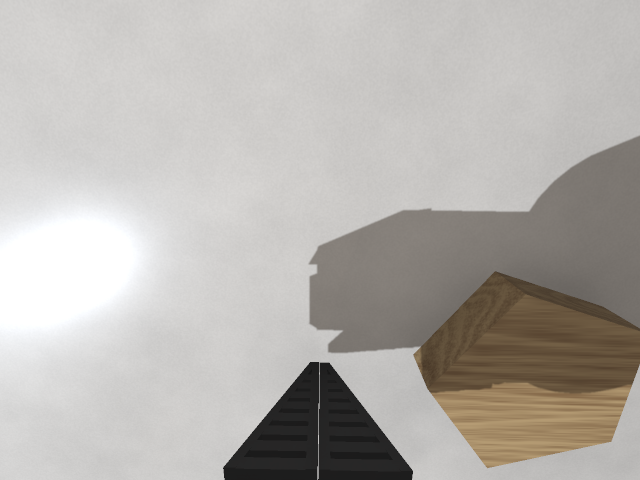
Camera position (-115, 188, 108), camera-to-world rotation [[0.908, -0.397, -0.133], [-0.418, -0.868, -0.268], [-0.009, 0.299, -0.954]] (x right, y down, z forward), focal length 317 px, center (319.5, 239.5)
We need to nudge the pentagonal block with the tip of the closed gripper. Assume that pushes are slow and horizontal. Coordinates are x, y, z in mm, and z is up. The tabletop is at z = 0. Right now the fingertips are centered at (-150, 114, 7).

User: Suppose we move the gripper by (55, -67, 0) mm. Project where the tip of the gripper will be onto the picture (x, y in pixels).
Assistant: (509, 444)

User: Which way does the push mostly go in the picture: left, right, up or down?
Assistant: right

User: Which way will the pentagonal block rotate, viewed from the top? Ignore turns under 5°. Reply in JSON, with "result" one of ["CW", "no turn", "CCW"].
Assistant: {"result": "CCW"}
